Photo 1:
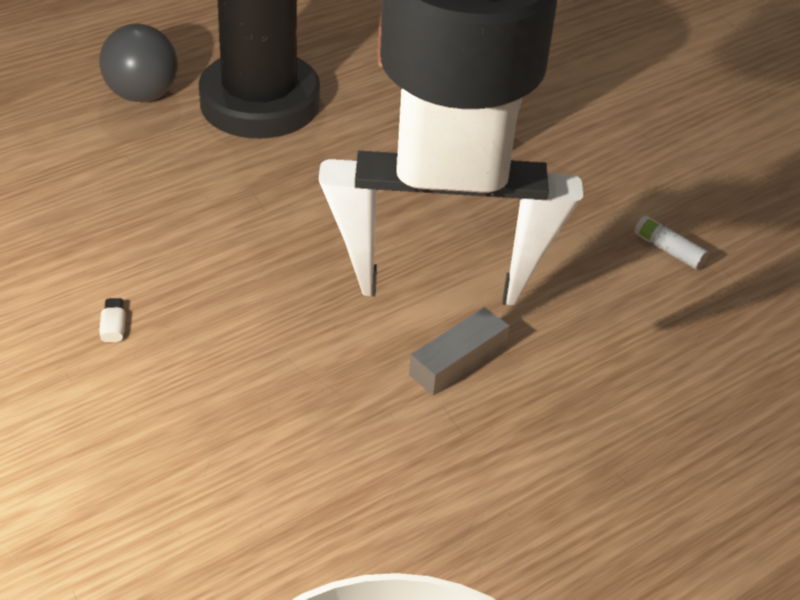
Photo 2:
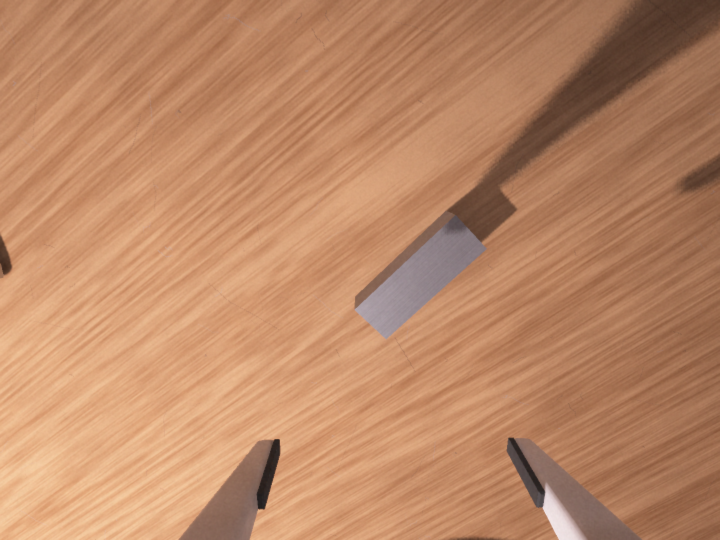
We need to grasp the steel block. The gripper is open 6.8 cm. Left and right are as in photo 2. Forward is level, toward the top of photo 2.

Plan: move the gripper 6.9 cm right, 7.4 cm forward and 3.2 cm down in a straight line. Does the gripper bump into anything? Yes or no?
No
